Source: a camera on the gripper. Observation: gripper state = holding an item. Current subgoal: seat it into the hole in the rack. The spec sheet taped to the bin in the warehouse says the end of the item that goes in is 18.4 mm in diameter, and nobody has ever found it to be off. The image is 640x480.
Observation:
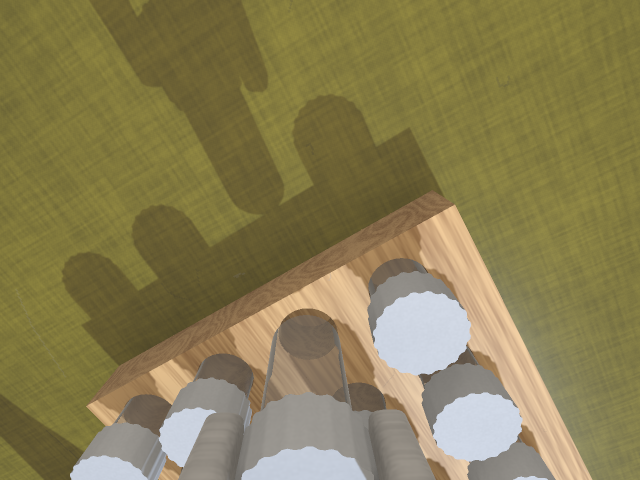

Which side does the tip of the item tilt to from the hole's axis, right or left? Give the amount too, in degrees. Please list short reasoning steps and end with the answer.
Tip at [306, 344]
30 mm back along its center line: [306, 431]
If it were straight, that would be at [299, 438]
The difference has a component of 6.7 px right
At about 5.25 px/mm, that's 6.7 / 5.25 = 1.3 mm
Its tail end leans asin(1.3 / 30) = 2° that way, so its tip points left
=> Left, 2 degrees

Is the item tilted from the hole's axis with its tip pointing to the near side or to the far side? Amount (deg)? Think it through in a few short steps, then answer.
If it were straight, the item would be seen about 35° from end-on
It's seen about 32° from end-on
Its tail end leans 35 - 32 = 3° to the near side, so its tip points to the far side
=> Far side, 3 degrees

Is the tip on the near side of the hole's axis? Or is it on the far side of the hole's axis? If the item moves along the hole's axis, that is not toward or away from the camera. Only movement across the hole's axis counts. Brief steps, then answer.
Tip at [306, 344], hole at [308, 334]
Gap along the axis ≈ 15.8 mm
Pushed straight in, it lands at [308, 313]
Its miss has a component of 20.7 px to the near side
Scale that way ≈ 2.75 px/mm
Offset = 20.7 / 2.75 = 7.5 mm
=> Near side
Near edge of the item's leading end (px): [307, 316]
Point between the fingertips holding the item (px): [306, 424]
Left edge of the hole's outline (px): [278, 332]
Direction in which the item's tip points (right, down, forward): [-0.03, -0.26, 0.97]
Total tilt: 4 degrees
